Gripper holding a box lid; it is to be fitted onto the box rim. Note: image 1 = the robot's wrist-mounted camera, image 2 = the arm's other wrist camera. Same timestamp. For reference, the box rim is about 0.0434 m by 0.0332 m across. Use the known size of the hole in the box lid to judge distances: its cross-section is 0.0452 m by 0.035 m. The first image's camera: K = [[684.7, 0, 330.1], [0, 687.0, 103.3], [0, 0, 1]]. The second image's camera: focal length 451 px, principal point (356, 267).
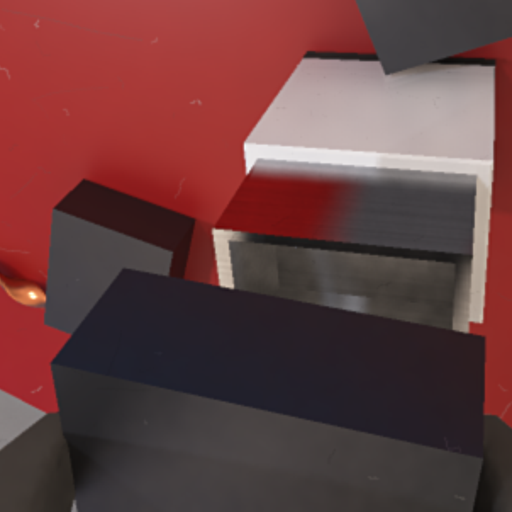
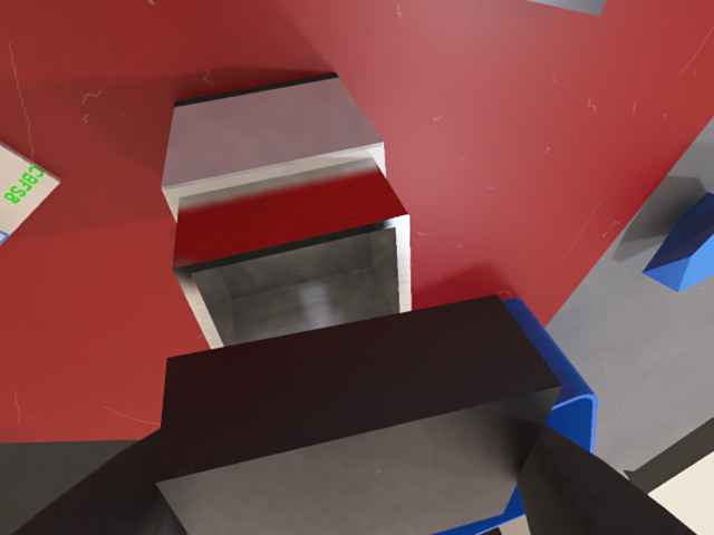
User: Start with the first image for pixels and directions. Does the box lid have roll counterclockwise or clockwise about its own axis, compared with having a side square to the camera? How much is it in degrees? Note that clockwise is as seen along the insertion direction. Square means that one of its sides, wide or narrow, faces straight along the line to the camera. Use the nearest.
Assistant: 11.7° counterclockwise
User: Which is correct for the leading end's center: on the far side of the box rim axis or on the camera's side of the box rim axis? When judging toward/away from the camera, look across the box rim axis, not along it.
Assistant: Camera's side
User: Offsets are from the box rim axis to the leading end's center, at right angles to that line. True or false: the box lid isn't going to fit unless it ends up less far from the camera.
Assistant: False
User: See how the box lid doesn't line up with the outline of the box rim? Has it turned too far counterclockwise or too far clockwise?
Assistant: clockwise
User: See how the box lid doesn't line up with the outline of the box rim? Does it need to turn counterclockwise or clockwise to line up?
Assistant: counterclockwise
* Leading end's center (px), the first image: (293, 404)
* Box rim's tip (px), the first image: (340, 320)
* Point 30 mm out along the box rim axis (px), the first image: (295, 475)
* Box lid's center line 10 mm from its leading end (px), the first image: (273, 465)
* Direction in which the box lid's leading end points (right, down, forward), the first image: [0.22, -0.42, 0.88]
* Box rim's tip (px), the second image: (309, 304)
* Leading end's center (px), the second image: (346, 399)
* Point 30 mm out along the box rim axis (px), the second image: (341, 436)
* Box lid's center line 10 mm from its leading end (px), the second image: (360, 452)
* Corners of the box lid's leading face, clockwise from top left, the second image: (167, 356), (496, 292), (462, 427), (224, 486)
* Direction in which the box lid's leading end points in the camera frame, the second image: [-0.24, -0.62, 0.75]
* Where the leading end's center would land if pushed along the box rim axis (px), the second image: (323, 313)
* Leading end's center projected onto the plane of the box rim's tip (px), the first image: (326, 303)
